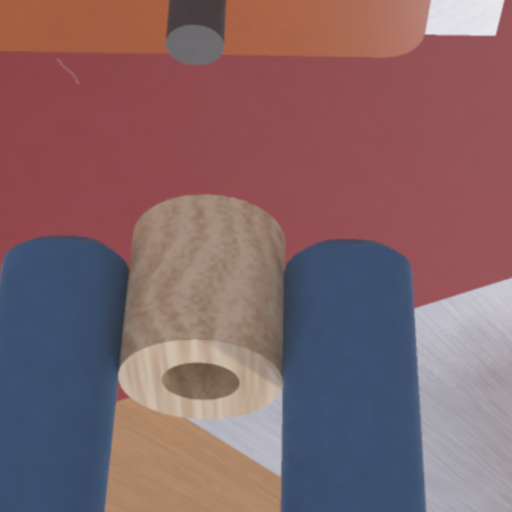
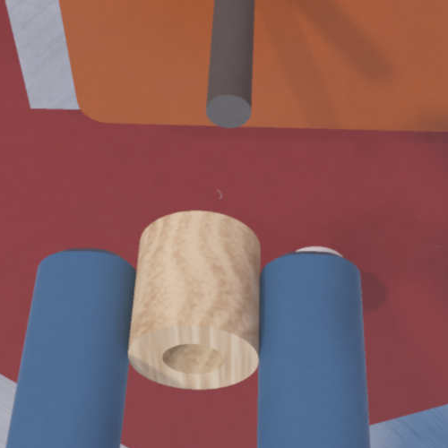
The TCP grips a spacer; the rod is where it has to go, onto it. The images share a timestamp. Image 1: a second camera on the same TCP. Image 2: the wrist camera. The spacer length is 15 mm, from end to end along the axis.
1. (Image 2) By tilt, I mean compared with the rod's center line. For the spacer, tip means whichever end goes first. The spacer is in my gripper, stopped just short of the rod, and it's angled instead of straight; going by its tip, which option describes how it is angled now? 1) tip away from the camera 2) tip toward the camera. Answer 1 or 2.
2
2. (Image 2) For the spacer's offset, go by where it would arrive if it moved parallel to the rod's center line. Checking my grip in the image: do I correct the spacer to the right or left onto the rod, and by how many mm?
Right, 3 mm
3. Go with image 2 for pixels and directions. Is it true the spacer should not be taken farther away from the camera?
No
